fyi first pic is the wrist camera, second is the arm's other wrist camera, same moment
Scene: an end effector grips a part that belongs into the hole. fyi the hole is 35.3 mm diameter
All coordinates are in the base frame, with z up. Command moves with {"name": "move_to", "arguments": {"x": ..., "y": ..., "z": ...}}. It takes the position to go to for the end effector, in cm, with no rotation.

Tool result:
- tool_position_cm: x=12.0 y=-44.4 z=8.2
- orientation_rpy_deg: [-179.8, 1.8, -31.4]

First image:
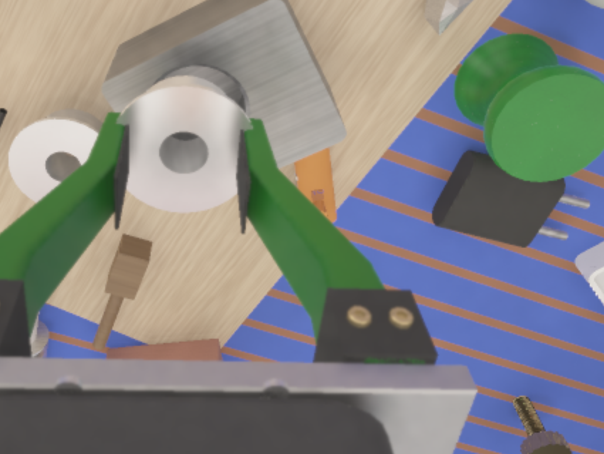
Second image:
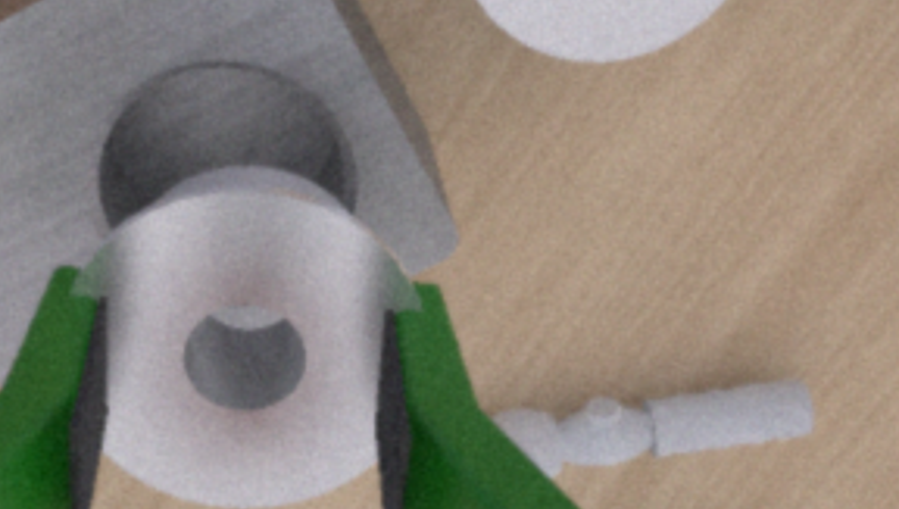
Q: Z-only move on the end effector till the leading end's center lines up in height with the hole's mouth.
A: {"name": "move_to", "arguments": {"x": 12.0, "y": -44.4, "z": 6.5}}
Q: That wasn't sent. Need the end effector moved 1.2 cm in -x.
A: {"name": "move_to", "arguments": {"x": 10.8, "y": -44.4, "z": 8.2}}
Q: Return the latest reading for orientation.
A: [-179.8, 1.8, -31.4]
